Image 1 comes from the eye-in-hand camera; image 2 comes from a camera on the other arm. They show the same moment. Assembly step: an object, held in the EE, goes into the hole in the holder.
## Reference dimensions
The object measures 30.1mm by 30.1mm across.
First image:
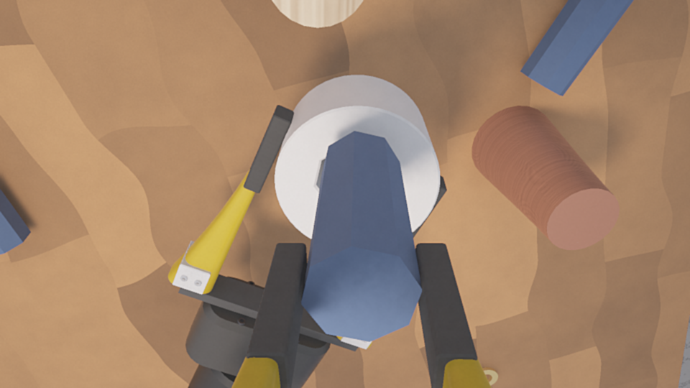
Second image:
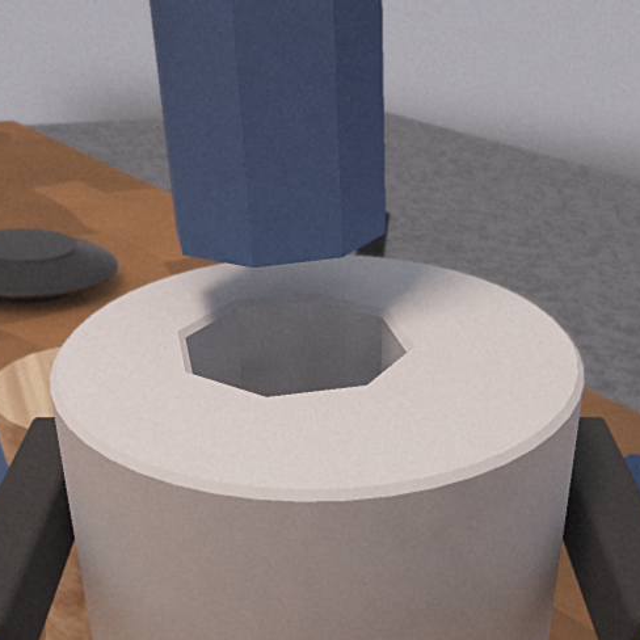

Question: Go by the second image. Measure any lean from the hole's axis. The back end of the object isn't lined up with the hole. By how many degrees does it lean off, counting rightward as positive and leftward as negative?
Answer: -1.9°

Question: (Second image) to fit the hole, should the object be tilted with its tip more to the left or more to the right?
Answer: left

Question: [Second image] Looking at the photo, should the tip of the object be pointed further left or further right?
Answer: It should be pointed further left.

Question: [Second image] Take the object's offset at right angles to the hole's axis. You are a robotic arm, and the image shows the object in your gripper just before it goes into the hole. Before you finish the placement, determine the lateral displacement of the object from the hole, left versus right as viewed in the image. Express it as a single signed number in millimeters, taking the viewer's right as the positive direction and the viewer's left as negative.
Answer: -2 mm

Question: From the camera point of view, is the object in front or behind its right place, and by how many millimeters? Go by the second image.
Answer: Behind, 13 mm

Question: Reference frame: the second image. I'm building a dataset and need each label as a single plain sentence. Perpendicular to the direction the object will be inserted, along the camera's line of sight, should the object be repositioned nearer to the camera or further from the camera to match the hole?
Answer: It should be repositioned nearer to the camera.

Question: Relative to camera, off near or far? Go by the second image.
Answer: Far

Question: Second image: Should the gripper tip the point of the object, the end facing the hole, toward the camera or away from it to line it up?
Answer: Away from it

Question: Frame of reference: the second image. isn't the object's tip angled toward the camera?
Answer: yes

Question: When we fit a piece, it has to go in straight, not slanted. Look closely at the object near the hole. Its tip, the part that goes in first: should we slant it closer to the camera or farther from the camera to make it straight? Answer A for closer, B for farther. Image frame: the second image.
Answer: B
